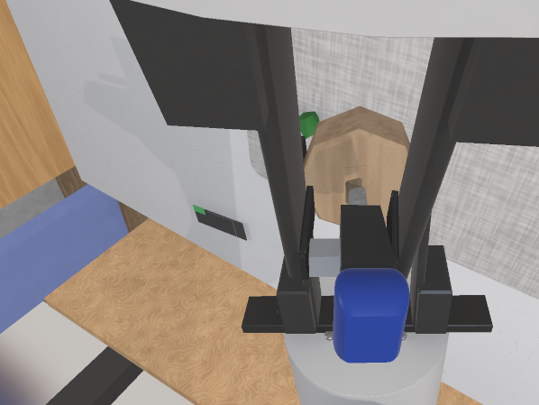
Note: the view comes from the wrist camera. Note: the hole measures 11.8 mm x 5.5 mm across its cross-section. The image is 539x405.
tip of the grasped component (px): [355, 200]
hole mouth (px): [353, 192]
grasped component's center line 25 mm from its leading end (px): [362, 255]
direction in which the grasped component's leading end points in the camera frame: [-0.06, -0.61, 0.79]
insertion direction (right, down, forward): [0.03, -0.61, 0.79]
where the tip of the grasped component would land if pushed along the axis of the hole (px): [356, 183]
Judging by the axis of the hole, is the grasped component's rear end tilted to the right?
yes
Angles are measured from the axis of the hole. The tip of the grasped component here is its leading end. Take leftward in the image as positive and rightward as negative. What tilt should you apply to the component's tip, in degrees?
-5.0°
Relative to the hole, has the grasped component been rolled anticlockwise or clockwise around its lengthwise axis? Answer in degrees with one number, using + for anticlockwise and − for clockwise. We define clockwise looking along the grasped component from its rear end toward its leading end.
-3.5
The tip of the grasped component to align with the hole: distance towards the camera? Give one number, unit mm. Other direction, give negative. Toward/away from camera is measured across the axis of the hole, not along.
-4
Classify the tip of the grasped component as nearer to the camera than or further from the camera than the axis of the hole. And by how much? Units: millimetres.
4 mm nearer
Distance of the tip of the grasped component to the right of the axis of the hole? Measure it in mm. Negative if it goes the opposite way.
1
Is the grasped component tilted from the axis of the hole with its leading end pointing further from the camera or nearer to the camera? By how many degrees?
0.2° further
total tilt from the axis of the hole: 5.1°
